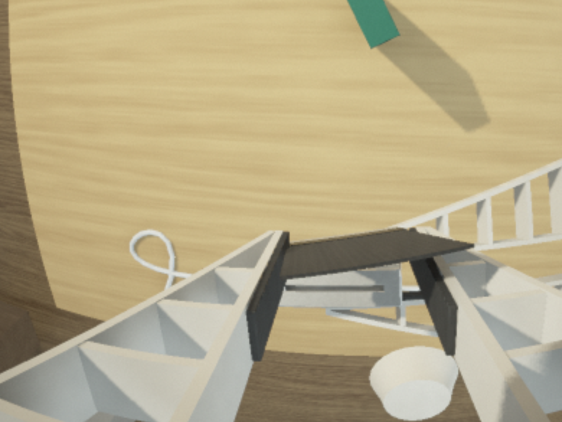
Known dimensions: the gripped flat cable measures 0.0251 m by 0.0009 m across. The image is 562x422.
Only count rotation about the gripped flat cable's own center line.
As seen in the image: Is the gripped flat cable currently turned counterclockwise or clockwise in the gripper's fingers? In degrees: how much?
counterclockwise, 6°

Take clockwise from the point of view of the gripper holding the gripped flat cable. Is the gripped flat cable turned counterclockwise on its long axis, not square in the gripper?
yes

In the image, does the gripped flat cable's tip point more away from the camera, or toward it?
away
